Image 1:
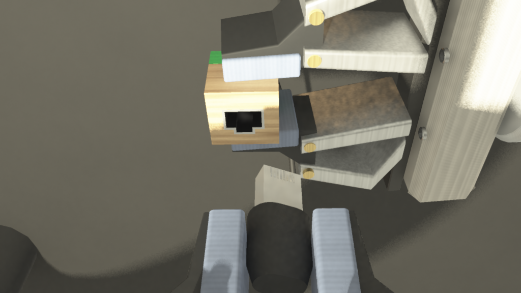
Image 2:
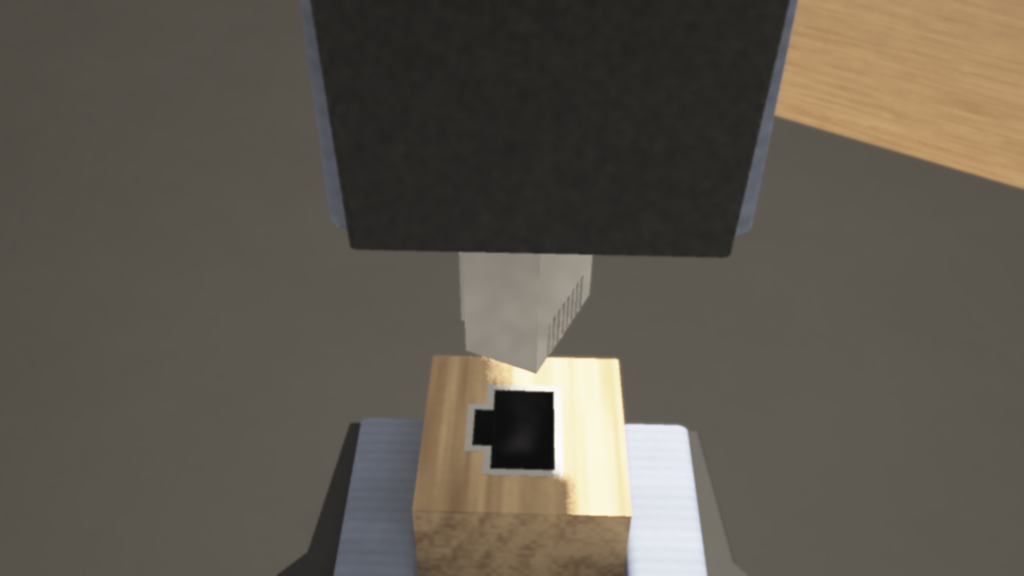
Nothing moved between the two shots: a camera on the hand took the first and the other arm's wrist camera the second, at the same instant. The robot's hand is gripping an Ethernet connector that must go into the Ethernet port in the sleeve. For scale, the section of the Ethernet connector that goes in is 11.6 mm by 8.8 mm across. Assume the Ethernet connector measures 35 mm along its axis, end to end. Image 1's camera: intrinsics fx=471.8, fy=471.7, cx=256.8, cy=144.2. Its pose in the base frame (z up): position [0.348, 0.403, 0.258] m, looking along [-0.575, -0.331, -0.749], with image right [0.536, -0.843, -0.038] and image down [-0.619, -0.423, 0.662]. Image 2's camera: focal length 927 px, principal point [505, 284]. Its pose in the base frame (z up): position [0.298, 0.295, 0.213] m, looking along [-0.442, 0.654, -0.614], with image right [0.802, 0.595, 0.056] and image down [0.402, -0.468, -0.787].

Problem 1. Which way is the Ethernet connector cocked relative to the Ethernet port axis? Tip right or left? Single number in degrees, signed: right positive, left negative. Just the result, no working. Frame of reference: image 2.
0
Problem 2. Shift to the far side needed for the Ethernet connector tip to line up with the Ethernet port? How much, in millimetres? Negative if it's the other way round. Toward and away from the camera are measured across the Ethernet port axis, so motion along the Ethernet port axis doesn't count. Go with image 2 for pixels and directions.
11.2
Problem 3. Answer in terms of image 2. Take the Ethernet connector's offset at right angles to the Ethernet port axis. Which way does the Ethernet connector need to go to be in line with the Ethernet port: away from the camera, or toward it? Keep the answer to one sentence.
It needs to go away from the camera.
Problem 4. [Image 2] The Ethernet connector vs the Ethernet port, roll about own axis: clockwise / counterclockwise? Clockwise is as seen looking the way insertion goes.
clockwise
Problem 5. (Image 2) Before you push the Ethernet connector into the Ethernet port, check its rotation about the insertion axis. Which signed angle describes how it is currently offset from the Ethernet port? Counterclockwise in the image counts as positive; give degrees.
-24°
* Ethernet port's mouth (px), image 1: [243, 119]
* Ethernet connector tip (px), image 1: [277, 176]
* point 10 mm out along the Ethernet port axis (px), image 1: [242, 140]
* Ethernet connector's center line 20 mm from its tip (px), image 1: [278, 232]
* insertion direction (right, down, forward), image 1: [0.02, -0.70, 0.71]
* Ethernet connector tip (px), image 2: [529, 323]
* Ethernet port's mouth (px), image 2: [523, 428]
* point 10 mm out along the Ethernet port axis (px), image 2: [525, 365]
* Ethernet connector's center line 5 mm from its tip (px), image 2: [530, 279]
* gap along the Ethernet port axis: 25.9 mm
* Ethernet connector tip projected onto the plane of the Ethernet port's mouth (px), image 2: [525, 507]
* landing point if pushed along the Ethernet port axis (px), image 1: [276, 118]
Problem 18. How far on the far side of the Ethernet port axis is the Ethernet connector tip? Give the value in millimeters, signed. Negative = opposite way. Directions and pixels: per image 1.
-0.9
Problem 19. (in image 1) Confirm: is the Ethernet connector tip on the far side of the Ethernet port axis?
no
